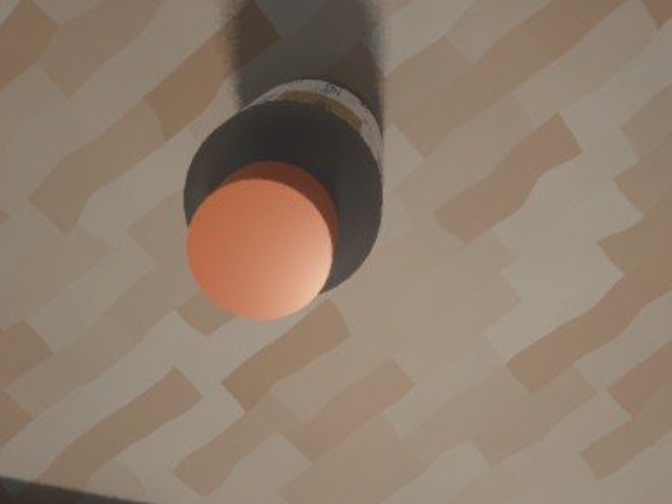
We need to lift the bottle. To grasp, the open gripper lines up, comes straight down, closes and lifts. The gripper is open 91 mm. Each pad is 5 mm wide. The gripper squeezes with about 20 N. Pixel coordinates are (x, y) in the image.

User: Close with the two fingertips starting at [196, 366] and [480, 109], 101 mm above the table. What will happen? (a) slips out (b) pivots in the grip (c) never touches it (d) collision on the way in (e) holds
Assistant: a
